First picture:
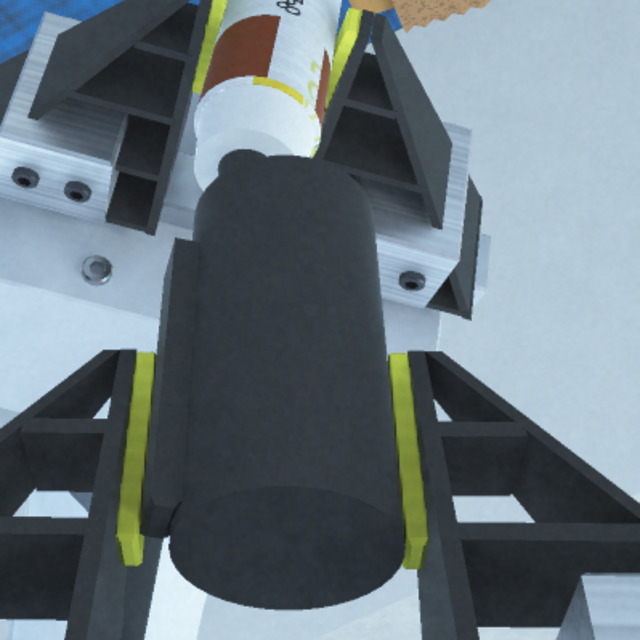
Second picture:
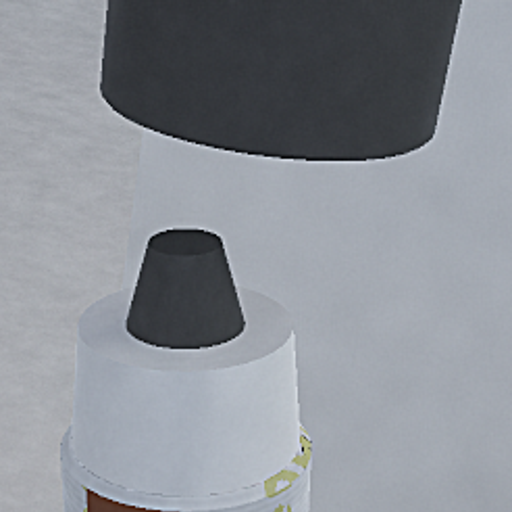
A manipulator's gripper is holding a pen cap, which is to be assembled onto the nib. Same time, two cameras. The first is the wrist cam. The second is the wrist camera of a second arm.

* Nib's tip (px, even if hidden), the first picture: [241, 201]
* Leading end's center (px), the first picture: [283, 223]
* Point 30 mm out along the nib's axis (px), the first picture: [195, 411]
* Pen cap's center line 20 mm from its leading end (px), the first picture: [284, 367]
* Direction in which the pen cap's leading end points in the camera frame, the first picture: [0.03, -0.71, 0.70]
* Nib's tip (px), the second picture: [185, 241]
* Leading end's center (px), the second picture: [266, 111]
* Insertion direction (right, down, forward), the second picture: [0.02, 0.85, 0.52]
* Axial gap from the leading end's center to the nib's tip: 6.2 mm
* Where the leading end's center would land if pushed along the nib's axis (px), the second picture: [263, 215]
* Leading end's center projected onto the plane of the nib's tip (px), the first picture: [290, 185]
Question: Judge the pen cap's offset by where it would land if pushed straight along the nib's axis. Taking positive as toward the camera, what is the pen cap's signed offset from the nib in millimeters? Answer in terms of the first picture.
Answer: +3.7 mm
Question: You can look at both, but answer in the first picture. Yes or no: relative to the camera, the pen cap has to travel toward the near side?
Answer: No
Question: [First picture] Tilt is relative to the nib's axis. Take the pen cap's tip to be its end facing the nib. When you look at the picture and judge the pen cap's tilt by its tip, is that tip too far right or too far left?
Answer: The tip is too far left.
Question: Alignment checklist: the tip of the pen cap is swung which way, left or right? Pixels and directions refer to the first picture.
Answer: left
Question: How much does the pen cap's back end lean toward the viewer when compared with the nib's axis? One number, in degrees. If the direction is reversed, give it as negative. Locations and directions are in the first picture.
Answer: 1
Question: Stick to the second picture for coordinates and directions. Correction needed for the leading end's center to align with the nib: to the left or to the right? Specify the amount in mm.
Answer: 4.5 mm left
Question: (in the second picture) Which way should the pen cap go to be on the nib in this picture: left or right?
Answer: left
